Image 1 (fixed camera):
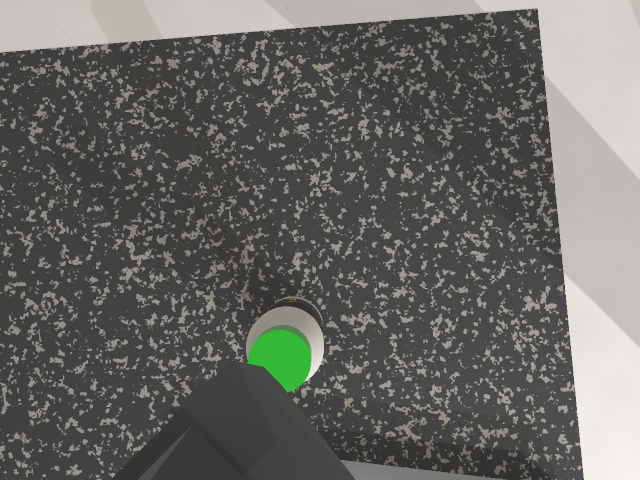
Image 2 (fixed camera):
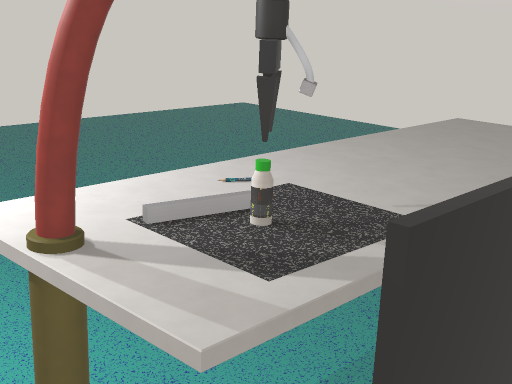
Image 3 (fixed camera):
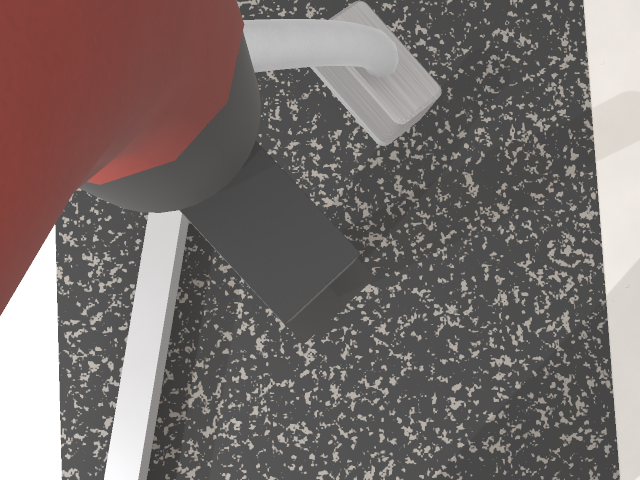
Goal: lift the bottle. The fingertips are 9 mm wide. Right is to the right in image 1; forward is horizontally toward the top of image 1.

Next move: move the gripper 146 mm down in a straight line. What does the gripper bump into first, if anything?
The bottle
